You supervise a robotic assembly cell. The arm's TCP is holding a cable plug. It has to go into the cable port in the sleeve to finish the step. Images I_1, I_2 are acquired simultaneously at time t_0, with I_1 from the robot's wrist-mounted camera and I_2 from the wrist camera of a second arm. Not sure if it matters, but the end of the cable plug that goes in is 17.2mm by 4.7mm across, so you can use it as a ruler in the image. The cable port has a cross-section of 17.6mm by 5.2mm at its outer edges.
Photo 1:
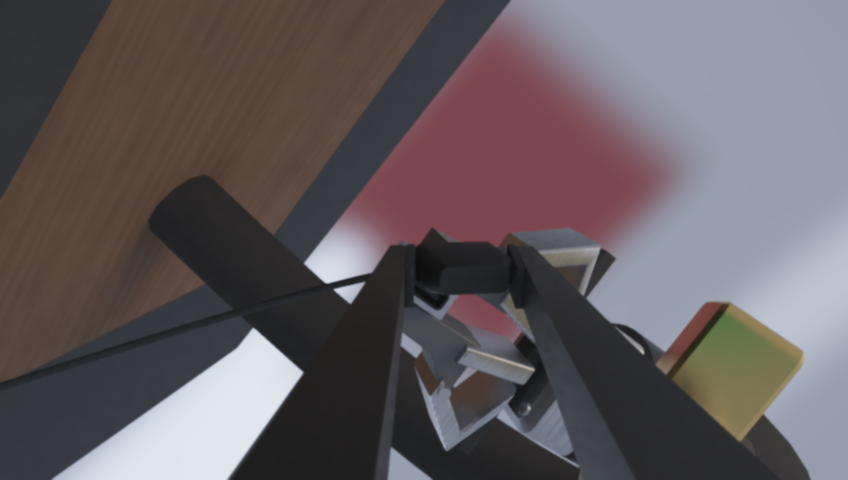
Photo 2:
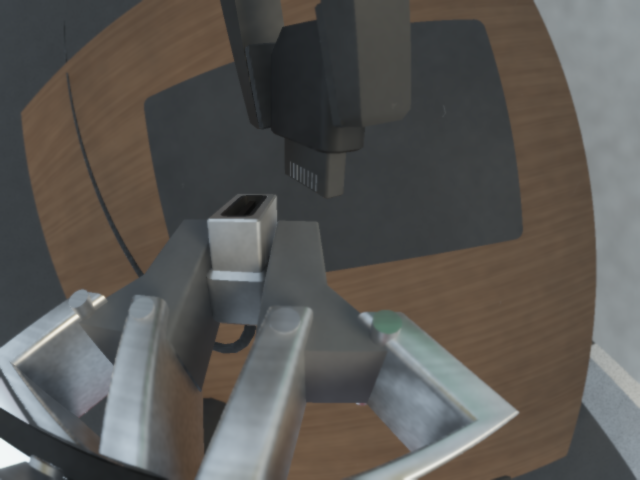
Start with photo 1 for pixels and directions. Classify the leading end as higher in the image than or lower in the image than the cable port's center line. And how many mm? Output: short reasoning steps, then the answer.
Leading end at [446, 250], cable port at [420, 286]
Gap along the axis ≈ 4.9 mm
Pushed straight in, it lands at [446, 248]
Its miss has a component of 38.4 px toward the top of the picture
Scale that way ≈ 3.14 px/mm
Offset = 38.4 / 3.14 = 12.2 mm
Answer: Higher, 12.2 mm

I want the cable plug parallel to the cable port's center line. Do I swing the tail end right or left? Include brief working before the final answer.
Leading end at [446, 250]
30 mm back along its center line: [471, 276]
If it were straight, that would be at [452, 264]
The difference has a component of 19.5 px right
At about 3.94 px/mm, that's 19.5 / 3.94 = 4.9 mm
Its tail end leans asin(4.9 / 30) = 9° that way, so its leading end points left
Answer: Left

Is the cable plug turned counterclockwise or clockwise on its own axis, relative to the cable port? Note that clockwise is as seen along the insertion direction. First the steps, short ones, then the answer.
Across its leading end, its midline runs from [419, 250] to [474, 249]
Matched to the cable port, that would run from [424, 234] to [468, 265]
So it's rolled about 35° counterclockwise
Answer: Counterclockwise

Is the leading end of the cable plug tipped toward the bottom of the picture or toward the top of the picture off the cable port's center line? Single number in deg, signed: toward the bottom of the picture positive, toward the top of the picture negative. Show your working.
Leading end at [446, 250]
30 mm back along its center line: [471, 276]
If it were straight, that would be at [452, 264]
The difference has a component of 12.7 px toward the bottom of the picture
At about 3.9 px/mm, that's 12.7 / 3.9 = 3.3 mm
Its tail end leans asin(3.3 / 30) = 6° that way, so its leading end points toward the top of the picture
Answer: -6
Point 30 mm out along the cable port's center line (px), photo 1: [420, 307]
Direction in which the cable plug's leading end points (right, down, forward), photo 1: [-0.17, -0.21, 0.96]
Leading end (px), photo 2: [311, 183]
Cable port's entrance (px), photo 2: [246, 204]
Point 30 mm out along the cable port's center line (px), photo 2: [245, 69]
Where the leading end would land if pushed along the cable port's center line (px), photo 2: [311, 205]
